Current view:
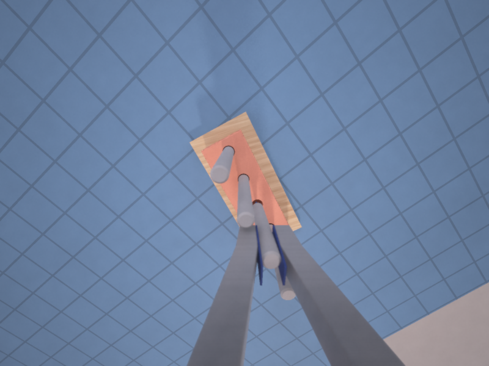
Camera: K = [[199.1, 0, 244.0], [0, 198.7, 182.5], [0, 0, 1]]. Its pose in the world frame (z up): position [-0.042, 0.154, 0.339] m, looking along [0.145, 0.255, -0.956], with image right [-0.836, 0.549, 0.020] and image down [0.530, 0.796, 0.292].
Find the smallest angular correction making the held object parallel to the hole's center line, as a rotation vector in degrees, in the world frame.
[-5, 3, 0]

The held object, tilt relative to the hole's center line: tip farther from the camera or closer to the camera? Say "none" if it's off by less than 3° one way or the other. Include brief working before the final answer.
Tip at (256, 202)
50 mm back along its center line: (261, 223)
If it were straight, that would be at (261, 230)
The difference has a component of 6.4 px closer to the camera
At about 1.31 px/mm, that's 6.4 / 1.31 = 4.9 mm
Its back end leans asin(4.9 / 50) = 6° that way, so its tip points farther from the camera
So: Farther

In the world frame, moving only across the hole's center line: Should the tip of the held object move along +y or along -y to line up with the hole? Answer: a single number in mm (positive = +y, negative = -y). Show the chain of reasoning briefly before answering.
Move right ≈ 0.7 mm, along [-0.93, 0.37, 0.00]
Move farther from the camera ≈ 2.7 mm, along [0.37, 0.93, 0.00]
y: 0.7 × 0.37 + 2.7 × 0.93 = 2.8 mm
So: +2.8

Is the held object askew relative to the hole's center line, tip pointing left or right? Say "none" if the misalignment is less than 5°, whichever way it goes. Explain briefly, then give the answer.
Tip at (256, 202)
50 mm back along its center line: (261, 223)
If it were straight, that would be at (261, 230)
The difference has a component of 1.5 px right
At about 1.47 px/mm, that's 1.5 / 1.47 = 1.0 mm
Its back end leans asin(1.0 / 50) = 1° that way, so its tip points left
So: none

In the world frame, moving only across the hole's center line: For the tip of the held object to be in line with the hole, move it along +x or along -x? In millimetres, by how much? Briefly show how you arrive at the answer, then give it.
Move right ≈ 0.7 mm, along [-0.93, 0.37, 0.00]
Move farther from the camera ≈ 2.7 mm, along [0.37, 0.93, 0.00]
x: 0.7 × -0.93 + 2.7 × 0.37 = 0.3 mm
So: +x, 0.3 mm

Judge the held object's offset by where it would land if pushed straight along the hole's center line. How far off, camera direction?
2.7 mm too close to the camera.

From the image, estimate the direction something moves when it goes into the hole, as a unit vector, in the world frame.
[0.00, 0.00, -1.00]

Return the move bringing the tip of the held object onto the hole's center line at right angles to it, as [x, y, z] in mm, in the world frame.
[0.4, 2.7, 0.0]

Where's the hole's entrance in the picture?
(257, 204)

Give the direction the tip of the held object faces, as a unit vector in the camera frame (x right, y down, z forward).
[-0.02, -0.20, 0.98]

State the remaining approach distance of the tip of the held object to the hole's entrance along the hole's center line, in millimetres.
0.2 mm

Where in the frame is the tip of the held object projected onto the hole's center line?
(257, 204)

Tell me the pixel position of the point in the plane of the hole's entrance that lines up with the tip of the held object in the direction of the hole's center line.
(256, 202)
